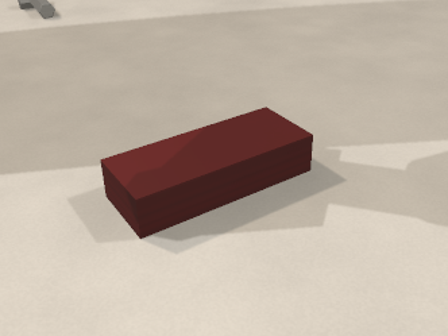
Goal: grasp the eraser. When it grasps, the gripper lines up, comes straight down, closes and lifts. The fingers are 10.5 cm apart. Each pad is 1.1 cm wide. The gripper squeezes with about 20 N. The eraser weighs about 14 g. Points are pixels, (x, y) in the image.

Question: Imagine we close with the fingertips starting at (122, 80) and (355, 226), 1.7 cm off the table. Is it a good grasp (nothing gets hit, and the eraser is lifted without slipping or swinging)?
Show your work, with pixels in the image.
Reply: Way in: clear.
Between the pads: nothing. They close 0.4 cm short of it.
Answer: No
